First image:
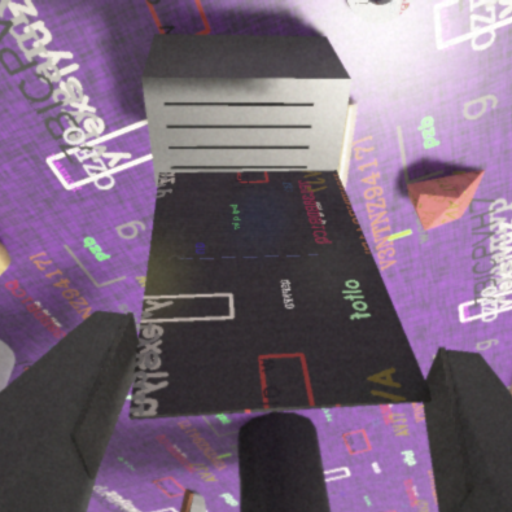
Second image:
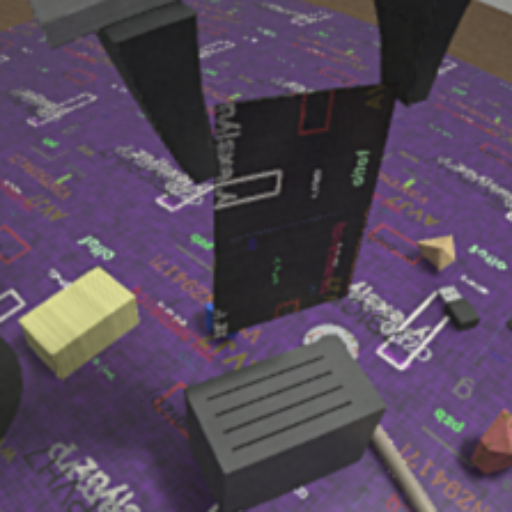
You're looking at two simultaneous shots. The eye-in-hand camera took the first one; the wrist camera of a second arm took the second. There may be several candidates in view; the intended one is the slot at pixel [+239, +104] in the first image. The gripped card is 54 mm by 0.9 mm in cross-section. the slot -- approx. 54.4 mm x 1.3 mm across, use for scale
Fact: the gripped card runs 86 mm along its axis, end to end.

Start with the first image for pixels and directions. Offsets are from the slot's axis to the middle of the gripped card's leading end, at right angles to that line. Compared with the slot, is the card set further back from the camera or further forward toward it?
Further back
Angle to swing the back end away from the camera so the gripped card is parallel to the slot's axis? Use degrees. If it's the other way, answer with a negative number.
0
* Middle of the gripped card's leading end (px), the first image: [249, 172]
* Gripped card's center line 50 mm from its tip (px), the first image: [265, 278]
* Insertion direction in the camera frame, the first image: [-0.07, -0.69, 0.72]
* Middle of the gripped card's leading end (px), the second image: [283, 316]
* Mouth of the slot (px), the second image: [267, 377]
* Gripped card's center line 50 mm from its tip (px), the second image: [300, 202]
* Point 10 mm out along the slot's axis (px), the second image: [268, 363]
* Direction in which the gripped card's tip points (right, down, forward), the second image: [-0.02, 0.58, 0.81]
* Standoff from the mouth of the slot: 43.0 mm
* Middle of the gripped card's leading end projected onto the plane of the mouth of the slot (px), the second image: [273, 383]
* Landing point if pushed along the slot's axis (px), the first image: [242, 114]
